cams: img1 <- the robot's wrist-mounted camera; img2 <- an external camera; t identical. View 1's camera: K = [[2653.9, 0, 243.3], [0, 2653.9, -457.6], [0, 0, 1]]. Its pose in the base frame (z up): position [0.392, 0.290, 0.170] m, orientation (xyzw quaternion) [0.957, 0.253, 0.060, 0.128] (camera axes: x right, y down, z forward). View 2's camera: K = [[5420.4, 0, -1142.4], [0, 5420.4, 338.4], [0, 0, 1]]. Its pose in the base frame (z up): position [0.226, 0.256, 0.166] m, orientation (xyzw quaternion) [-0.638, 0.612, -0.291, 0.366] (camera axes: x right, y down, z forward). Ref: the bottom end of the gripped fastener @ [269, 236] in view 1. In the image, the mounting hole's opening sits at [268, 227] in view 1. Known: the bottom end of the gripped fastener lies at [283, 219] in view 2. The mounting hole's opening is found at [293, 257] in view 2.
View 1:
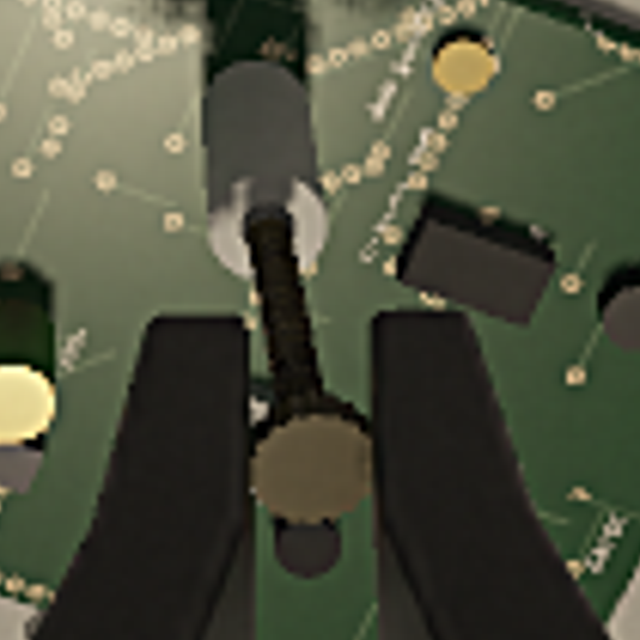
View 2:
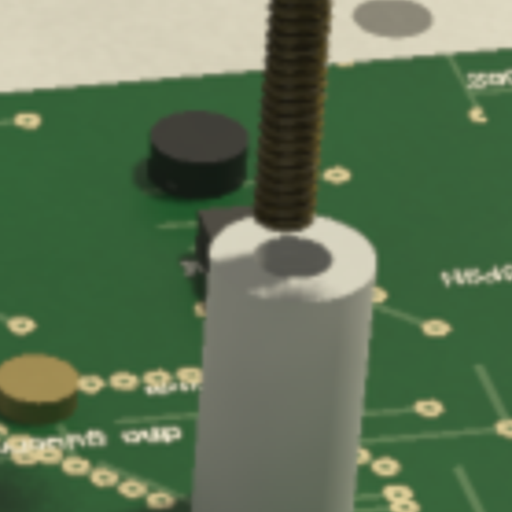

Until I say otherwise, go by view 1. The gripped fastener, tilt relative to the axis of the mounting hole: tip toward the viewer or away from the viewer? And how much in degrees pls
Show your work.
If it were straight, the gripped fastener would be seen about 31° from end-on
It's seen about 33° from end-on
Its rear end leans 33 - 31 = 2° away from the viewer, so its tip points toward the viewer
Answer: toward, 2°
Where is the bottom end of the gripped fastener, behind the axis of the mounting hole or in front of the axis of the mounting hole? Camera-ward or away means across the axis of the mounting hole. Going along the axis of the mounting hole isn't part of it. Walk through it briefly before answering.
View 1: tip at [269, 236], mounting hole at [268, 227]
View 2: tip at [283, 219], mounting hole at [293, 257]
Let g be the gap along the axis, d the offset away from view 1's camera, and s the offset to the right in view 1
s ≈ 0.0 mm
In view 1 it looks 0.5 mm out along the axis: 0.51 g + 0.86 d = 0.5
In view 2 it looks 1.7 mm out along the axis: 0.83 g + 0.4 d + 0.38 s = 1.7
Solving: g = 2.5 mm, d = -0.9 mm
Answer: in front
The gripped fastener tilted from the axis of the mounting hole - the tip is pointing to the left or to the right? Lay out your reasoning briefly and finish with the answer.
Tip at [269, 236]
20 mm back along its center line: [307, 435]
If it were straight, that would be at [290, 425]
The difference has a component of 15.8 px to the right
At about 17.87 px/mm, that's 15.8 / 17.87 = 0.9 mm
Its rear end leans asin(0.9 / 20) = 3° that way, so its tip points to the left
Answer: left
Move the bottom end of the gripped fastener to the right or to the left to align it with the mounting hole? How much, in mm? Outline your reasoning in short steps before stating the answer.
Tip at [269, 236], mounting hole at [268, 227]
Gap along the axis ≈ 2.5 mm
Pushed straight in, it lands at [266, 215]
Its miss has a component of 0.0 px to the left
Scale that way ≈ 15.6 px/mm
Offset = 0.0 / 15.6 = 0.0 mm
Answer: 0.0 mm
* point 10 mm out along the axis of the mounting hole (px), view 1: [278, 314]
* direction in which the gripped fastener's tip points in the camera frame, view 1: [-0.10, -0.31, 0.95]
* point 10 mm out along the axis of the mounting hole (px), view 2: [308, 77]
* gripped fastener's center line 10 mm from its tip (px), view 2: [298, 31]
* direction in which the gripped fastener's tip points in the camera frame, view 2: [0.07, 0.86, 0.51]
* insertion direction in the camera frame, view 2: [0.08, 0.82, 0.56]
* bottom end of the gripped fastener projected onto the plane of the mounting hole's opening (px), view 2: [279, 263]
